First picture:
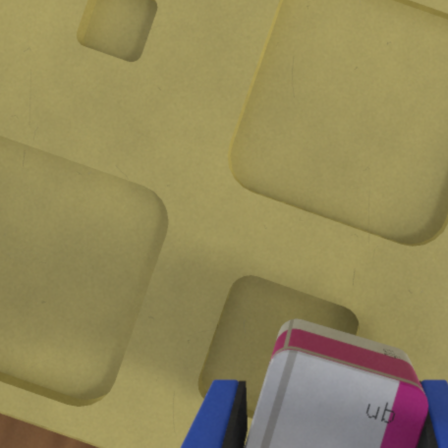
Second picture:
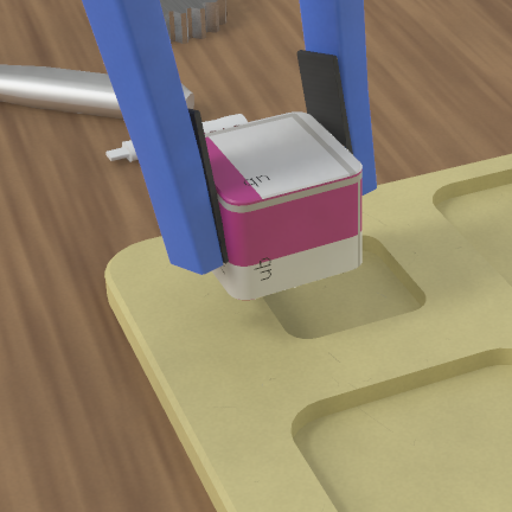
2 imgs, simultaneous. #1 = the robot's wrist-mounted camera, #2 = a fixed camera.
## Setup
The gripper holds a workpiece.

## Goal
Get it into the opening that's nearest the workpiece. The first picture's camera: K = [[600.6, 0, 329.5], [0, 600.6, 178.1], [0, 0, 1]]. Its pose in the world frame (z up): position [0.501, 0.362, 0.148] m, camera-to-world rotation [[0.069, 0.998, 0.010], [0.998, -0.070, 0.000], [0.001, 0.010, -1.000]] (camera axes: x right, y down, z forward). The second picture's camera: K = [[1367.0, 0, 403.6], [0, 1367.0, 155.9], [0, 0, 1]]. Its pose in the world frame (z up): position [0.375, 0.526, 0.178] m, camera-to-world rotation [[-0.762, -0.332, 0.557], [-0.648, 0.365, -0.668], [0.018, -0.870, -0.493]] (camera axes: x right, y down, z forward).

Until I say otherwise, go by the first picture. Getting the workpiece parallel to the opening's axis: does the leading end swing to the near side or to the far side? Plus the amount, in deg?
0°
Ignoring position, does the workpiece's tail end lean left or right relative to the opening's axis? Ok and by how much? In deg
0°
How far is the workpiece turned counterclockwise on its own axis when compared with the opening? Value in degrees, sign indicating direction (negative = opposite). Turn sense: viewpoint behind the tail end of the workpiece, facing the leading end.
3
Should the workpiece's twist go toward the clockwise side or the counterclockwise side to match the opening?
clockwise
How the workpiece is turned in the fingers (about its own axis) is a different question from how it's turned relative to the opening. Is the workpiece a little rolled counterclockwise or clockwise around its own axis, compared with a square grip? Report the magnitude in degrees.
Clockwise, 17°
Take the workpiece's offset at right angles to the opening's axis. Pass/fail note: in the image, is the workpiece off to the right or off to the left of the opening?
Off to the right
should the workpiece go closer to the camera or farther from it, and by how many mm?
closer to the camera, 4 mm
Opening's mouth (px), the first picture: (278, 355)
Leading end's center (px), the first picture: (330, 398)
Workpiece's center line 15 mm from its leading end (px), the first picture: (330, 428)
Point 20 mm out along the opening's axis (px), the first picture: (270, 385)
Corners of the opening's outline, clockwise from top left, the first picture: (236, 269), (365, 314), (320, 442), (191, 397)
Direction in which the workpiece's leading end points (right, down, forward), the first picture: [0.00, -0.01, 1.00]
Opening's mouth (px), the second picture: (335, 283)
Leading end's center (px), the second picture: (274, 249)
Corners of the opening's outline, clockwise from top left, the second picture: (239, 263), (370, 230), (435, 305), (294, 344)
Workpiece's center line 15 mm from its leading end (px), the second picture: (271, 188)
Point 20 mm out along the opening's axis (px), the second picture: (334, 205)
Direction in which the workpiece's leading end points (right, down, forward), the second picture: [-0.02, 0.87, 0.49]
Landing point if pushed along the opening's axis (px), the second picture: (275, 295)
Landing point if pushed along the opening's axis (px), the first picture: (330, 379)
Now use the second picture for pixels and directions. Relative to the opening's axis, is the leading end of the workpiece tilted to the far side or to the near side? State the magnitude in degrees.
0°
